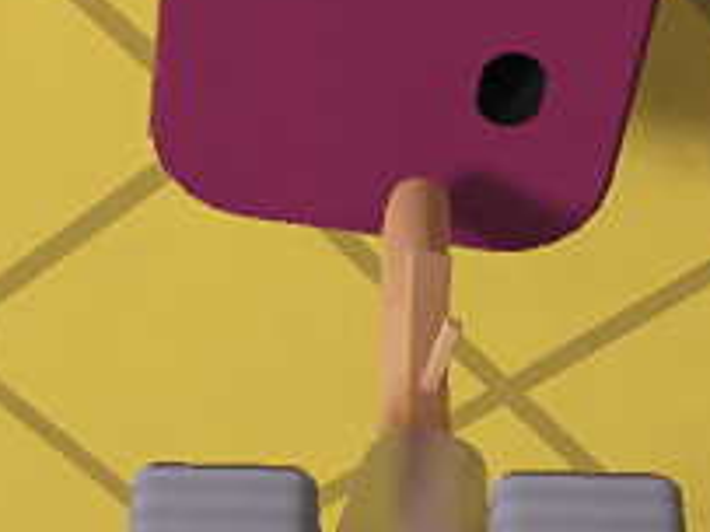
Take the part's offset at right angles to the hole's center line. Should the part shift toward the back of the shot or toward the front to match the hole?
Toward the front

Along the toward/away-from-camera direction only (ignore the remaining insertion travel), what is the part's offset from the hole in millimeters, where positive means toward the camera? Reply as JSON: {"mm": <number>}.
{"mm": -5.9}

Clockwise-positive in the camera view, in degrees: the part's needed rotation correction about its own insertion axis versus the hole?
-7.6°

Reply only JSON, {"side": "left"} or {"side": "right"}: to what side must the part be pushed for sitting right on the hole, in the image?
{"side": "right"}
